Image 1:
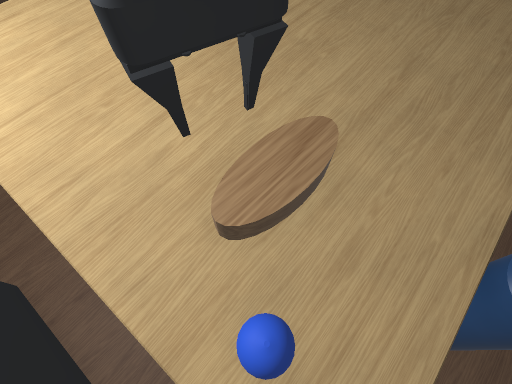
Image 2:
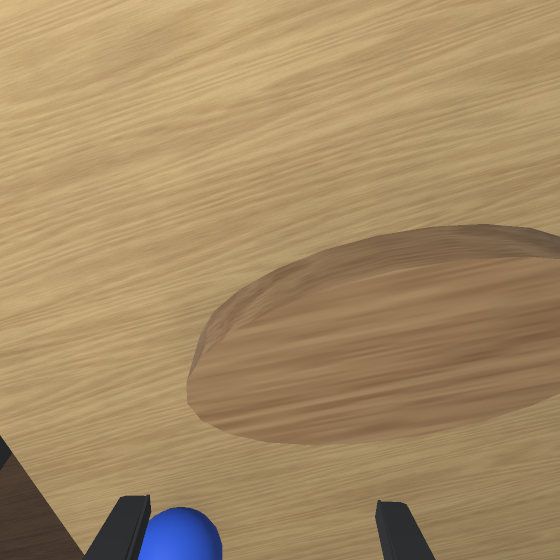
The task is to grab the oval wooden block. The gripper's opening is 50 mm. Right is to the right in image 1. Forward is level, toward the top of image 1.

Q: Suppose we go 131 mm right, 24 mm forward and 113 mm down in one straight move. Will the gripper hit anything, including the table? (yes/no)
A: yes
